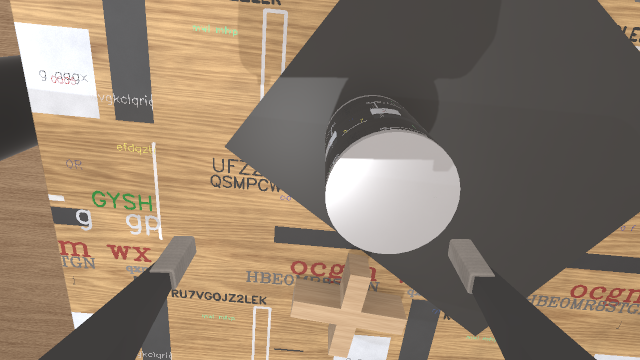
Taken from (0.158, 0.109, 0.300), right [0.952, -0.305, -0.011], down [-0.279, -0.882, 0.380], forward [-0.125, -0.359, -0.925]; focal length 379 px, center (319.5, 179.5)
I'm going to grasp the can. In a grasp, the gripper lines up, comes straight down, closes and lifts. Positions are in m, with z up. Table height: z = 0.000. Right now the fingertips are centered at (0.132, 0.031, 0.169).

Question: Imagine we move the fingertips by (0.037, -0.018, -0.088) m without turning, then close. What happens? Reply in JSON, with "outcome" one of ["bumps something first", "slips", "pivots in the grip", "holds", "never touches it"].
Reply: {"outcome": "holds"}
